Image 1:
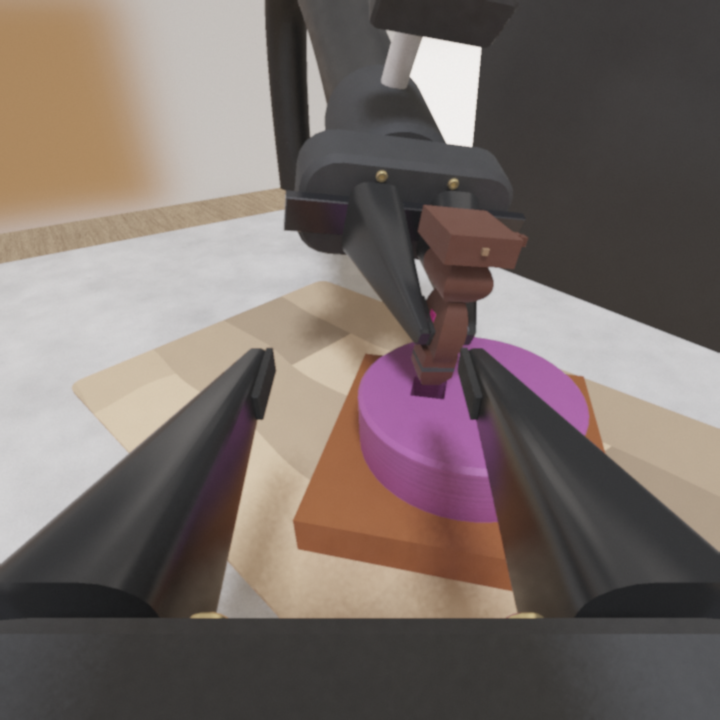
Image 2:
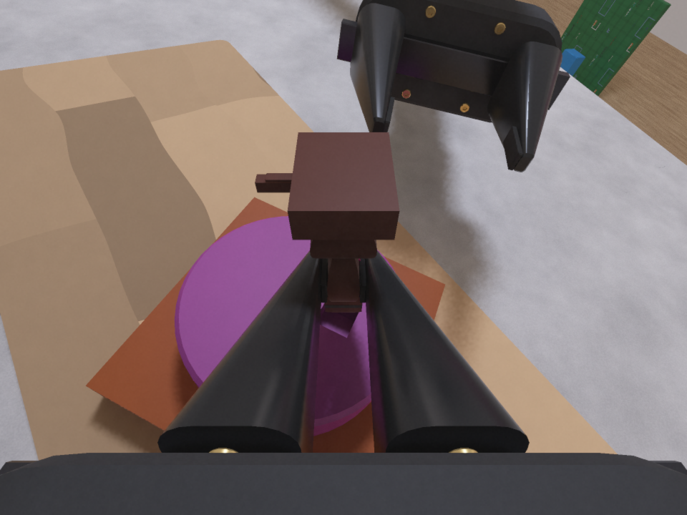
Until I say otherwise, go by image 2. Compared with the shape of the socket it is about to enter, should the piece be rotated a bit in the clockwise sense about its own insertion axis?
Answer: Yes
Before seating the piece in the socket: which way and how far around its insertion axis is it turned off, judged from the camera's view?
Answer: counterclockwise 24°
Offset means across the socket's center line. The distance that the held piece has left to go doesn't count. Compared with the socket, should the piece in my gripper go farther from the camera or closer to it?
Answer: It should go closer to the camera.
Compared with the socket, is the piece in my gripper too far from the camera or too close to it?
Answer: It's too far from the camera.
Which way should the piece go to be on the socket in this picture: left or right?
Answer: left
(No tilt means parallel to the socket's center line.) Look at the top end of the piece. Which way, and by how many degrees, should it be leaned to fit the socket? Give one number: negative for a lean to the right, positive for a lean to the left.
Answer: -10°
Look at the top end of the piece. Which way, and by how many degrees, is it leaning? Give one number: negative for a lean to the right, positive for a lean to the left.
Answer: +10°
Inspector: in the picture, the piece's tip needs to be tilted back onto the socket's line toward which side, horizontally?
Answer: Left
